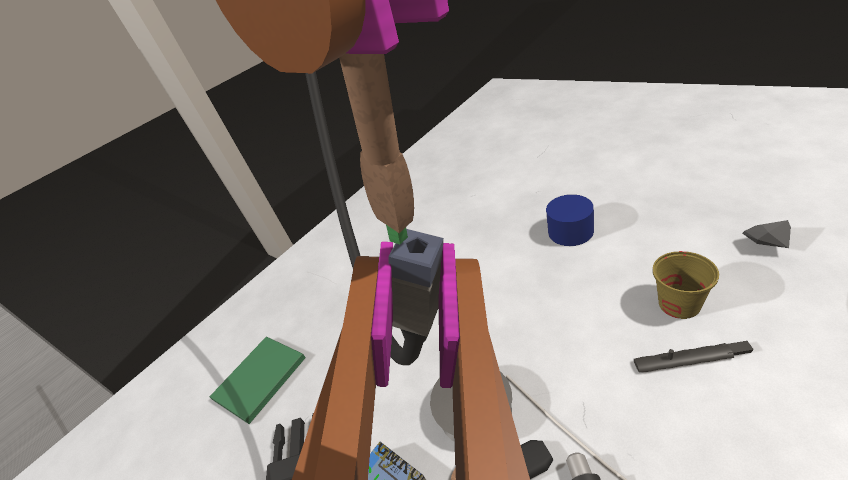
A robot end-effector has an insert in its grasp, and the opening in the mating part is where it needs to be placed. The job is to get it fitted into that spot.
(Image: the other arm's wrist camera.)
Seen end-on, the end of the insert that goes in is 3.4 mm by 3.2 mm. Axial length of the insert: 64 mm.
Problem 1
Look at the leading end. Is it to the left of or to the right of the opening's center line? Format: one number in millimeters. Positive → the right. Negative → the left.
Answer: -3.3

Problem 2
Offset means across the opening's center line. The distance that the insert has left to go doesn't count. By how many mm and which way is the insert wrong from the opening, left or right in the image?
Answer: 3.3 mm left

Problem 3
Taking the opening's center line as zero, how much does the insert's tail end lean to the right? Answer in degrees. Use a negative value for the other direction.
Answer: -5.9

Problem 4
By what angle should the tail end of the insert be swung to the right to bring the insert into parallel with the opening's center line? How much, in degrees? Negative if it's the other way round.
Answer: +5.9

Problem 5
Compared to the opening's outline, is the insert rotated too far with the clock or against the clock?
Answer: with

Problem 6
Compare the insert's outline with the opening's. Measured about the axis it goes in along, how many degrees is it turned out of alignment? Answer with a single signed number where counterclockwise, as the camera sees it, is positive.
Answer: -22.8 degrees

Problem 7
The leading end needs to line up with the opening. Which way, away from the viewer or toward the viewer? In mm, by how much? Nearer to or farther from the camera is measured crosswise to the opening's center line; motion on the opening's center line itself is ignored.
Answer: 0.9 mm toward

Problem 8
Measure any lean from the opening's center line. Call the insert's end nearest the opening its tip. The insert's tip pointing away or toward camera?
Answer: away

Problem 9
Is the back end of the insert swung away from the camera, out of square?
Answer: No

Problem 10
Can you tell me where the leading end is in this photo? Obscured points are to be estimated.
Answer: (398,237)

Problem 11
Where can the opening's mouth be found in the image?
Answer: (416,245)

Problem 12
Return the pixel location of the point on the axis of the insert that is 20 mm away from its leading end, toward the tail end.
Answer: (381,153)

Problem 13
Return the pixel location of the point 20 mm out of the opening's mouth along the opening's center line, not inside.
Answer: (417,154)

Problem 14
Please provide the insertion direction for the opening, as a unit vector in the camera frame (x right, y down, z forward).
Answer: [-0.02, 0.70, 0.72]

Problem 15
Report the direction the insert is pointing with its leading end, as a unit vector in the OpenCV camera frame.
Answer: [0.08, 0.61, 0.79]

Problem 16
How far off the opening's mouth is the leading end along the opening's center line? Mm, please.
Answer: 1.2 mm

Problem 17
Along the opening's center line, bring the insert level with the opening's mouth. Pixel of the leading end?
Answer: (398,242)

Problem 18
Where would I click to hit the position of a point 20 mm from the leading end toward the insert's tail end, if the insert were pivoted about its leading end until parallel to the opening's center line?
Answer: (395,143)

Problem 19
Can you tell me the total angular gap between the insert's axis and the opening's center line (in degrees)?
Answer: 8.8
